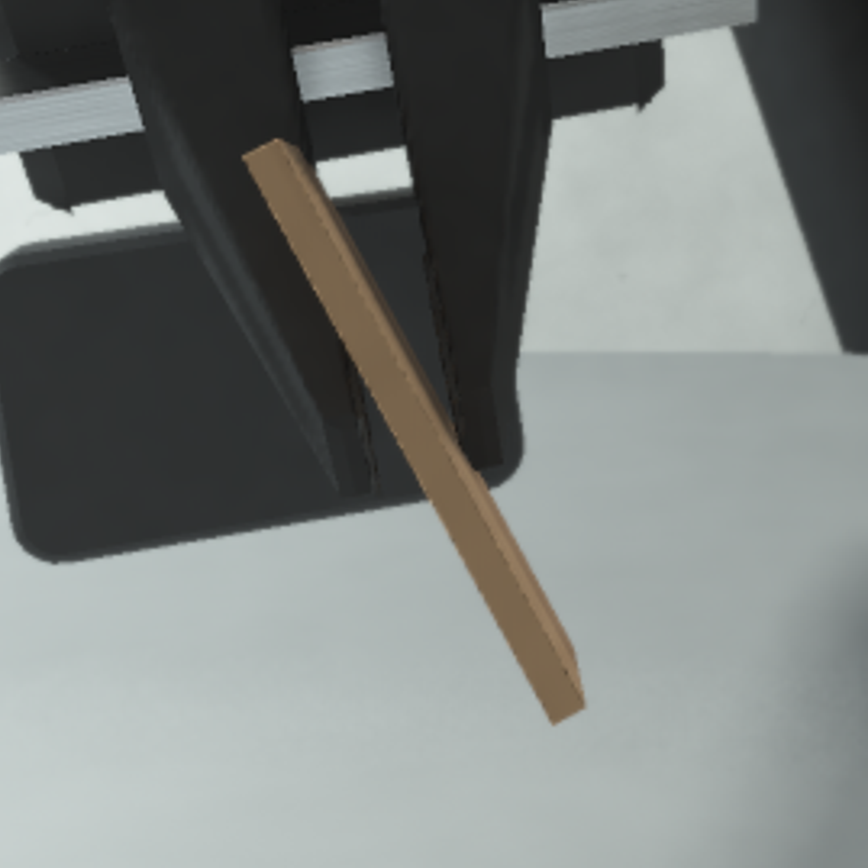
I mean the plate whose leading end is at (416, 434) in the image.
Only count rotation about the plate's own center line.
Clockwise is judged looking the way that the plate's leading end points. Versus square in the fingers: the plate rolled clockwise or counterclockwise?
Clockwise

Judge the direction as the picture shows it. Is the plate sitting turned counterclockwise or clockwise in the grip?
Counterclockwise

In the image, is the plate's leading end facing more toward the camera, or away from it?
Toward

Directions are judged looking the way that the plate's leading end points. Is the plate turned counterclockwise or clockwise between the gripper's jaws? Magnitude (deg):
17° clockwise

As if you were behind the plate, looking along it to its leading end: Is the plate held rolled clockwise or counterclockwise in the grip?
Clockwise
